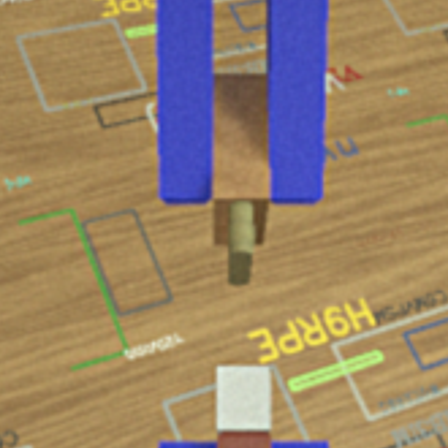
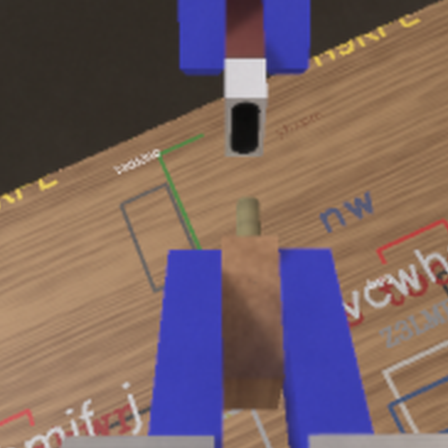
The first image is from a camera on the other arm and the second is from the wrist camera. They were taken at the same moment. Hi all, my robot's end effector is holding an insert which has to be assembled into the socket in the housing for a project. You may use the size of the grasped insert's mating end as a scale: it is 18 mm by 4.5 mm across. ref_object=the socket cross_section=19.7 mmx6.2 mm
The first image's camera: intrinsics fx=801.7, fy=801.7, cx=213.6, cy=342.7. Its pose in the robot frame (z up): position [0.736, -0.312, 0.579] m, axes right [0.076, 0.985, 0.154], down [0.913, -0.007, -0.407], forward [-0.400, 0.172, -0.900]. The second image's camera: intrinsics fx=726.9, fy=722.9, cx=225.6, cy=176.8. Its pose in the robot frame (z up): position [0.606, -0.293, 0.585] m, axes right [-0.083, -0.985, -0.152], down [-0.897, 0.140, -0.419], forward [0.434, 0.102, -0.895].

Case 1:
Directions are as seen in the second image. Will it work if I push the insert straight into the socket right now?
Yes. It's lined up and straight, so guide it straight in.
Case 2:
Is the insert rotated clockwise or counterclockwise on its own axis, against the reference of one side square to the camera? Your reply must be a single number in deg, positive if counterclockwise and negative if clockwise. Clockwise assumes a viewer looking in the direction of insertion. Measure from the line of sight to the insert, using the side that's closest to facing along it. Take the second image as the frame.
-2
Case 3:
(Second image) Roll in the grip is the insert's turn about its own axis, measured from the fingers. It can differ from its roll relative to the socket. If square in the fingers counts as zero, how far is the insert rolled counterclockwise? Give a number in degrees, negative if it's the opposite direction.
0
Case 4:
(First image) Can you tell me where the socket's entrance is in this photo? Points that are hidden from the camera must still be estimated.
(241,382)
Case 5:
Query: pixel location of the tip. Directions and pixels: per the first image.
(240,269)
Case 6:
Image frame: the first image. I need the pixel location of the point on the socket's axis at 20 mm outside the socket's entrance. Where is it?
(240,280)
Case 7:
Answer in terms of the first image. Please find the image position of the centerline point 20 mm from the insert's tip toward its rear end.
(239,175)
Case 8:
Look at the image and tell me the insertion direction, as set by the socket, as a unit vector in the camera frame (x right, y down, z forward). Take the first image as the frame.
[0.00, 0.95, -0.30]
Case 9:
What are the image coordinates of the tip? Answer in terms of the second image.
(247,217)
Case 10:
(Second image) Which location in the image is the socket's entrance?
(244,129)
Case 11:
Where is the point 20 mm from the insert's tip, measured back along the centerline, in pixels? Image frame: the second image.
(249,310)
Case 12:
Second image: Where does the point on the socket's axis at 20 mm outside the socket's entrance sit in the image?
(247,208)
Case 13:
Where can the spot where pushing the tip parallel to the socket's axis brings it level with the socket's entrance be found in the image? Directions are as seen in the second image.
(244,129)
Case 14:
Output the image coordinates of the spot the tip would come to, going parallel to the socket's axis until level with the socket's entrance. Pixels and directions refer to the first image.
(241,382)
